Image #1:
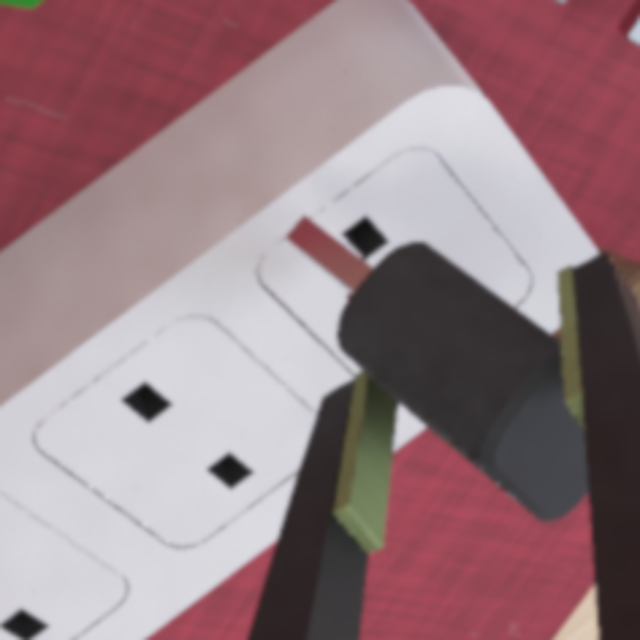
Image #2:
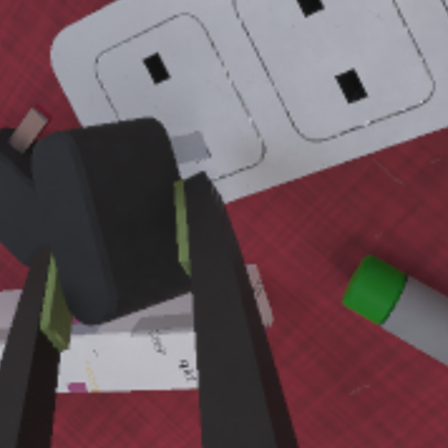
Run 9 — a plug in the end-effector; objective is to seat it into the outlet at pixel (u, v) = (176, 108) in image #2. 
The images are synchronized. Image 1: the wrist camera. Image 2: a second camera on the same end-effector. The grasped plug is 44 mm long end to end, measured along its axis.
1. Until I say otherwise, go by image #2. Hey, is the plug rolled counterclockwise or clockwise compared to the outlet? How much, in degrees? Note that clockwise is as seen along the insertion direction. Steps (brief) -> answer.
Across its tip, its midline runs from (197, 133) to (232, 250)
Matched to the outlet, that would run from (197, 133) to (232, 250)
So it's rolled about 0°
Answer: 0 degrees
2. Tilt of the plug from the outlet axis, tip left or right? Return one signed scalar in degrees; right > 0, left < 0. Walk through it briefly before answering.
Tip at (214, 191)
30 mm back along its center line: (118, 215)
If it were straight, that would be at (168, 250)
The difference has a component of 56.6 px left
At about 4.54 px/mm, that's 56.6 / 4.54 = 12.5 mm
Its back end leans asin(12.5 / 30) = 25° that way, so its tip points right
Answer: 25
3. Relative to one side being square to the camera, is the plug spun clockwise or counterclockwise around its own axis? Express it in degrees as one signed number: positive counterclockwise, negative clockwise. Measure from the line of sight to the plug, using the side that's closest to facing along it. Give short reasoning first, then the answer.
Across its tip, its midline runs from (197, 133) to (232, 250)
Square to the camera, that would run from (198, 133) to (230, 250)
So it's rolled about 2° counterclockwise
Answer: 2
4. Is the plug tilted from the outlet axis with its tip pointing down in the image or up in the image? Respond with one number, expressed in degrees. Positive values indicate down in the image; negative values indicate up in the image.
7
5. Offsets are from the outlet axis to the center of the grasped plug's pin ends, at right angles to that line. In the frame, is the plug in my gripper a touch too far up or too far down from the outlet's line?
down
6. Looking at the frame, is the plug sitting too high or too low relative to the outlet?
Too low
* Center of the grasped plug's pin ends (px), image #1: (331, 264)
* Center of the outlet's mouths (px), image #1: (401, 278)
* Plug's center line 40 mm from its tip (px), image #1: (542, 429)
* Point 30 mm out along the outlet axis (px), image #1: (473, 404)
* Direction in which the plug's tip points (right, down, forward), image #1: [-0.72, -0.46, 0.53]
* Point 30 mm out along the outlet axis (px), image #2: (127, 151)
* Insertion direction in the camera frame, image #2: [0.42, -0.28, 0.86]
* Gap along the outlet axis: 11.1 mm
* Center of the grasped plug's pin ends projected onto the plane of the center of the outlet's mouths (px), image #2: (228, 173)
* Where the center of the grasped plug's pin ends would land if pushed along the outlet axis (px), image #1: (309, 221)
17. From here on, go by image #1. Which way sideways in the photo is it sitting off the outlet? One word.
left
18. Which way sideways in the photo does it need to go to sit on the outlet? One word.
right
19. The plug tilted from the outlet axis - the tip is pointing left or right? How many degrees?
Left, 21 degrees
